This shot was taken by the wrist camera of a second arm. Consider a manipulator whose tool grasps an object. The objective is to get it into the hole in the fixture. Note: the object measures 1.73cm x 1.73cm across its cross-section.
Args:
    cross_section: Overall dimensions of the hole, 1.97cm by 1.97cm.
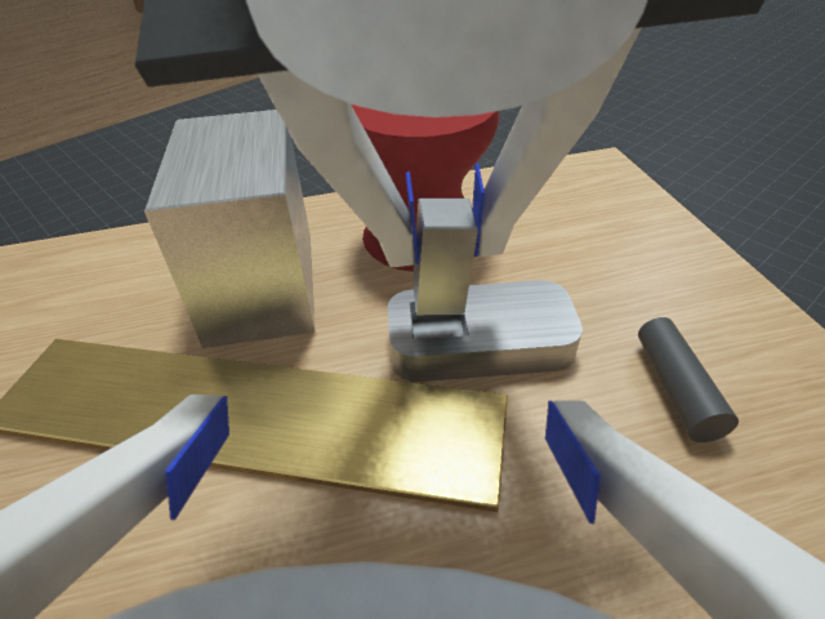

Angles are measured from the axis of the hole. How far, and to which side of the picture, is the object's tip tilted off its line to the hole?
5.1° to the left
